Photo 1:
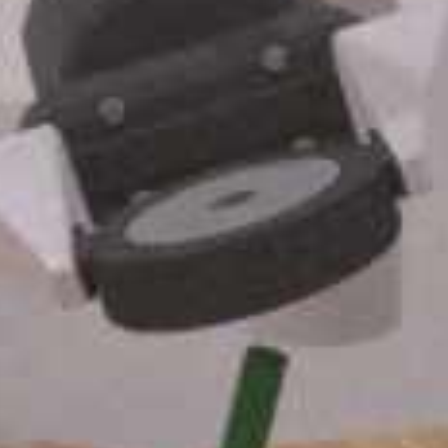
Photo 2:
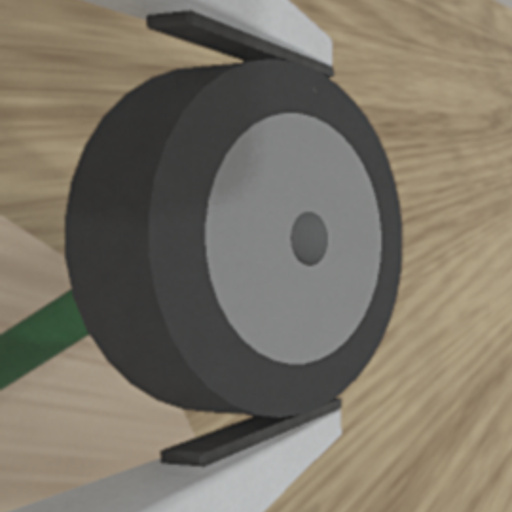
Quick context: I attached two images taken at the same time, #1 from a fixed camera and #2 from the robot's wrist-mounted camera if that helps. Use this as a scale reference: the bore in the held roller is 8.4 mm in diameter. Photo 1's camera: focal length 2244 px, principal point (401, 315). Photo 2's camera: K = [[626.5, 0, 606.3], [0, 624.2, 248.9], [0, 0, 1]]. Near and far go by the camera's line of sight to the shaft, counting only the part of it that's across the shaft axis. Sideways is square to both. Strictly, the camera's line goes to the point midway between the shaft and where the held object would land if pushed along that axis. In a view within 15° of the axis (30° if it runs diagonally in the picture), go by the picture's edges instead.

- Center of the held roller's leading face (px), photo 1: (255, 270)
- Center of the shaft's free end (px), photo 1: (267, 354)
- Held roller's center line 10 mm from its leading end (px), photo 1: (237, 215)
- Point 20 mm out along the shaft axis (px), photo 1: (294, 247)
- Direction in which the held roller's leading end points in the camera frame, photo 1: [0.28, 0.91, 0.31]
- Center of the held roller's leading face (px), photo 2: (239, 239)
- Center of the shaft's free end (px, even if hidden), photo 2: (168, 255)
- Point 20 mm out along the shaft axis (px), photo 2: (267, 193)
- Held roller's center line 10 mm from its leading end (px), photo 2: (294, 239)
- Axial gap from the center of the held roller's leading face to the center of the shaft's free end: 13.7 mm
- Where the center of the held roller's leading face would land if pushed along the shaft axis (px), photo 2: (169, 283)
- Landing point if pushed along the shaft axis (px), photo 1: (237, 343)
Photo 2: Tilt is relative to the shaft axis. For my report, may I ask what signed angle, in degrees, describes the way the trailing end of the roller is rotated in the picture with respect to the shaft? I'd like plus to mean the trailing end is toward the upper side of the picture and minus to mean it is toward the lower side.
-24°
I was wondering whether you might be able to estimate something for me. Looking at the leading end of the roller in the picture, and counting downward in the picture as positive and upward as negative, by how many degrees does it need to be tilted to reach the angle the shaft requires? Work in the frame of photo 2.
+24°
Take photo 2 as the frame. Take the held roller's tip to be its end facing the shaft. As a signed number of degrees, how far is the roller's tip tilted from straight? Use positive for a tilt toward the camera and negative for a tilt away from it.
-19°
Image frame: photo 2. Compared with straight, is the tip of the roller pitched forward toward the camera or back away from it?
The tip is pitched back away from the camera.
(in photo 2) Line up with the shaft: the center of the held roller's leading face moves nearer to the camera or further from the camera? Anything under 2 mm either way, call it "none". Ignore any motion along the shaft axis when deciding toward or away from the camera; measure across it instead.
Further
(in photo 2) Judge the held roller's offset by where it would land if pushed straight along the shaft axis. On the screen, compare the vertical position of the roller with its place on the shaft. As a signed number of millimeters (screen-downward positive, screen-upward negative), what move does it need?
-3.6 mm
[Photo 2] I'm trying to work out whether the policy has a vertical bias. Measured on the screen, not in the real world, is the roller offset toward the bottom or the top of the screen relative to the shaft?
Bottom
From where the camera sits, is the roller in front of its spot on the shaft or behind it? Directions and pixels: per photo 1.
behind
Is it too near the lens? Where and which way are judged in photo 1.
No
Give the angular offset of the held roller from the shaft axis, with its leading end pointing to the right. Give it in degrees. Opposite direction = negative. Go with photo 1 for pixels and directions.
31
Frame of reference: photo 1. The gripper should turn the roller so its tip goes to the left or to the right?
So the tip goes to the left.
